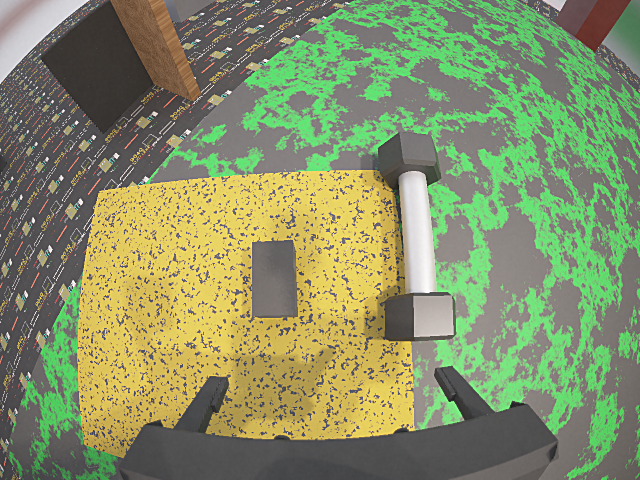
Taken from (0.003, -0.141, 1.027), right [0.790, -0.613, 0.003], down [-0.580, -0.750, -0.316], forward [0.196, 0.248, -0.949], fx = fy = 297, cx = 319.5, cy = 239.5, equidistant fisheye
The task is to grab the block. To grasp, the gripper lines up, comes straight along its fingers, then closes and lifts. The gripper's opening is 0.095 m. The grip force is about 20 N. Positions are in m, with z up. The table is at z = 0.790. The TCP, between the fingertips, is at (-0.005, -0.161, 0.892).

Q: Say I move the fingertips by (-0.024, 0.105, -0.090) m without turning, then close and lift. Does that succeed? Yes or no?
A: No

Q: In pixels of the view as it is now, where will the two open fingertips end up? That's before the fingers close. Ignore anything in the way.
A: (171, 272) and (281, 271)

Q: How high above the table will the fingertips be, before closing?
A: 0.012 m
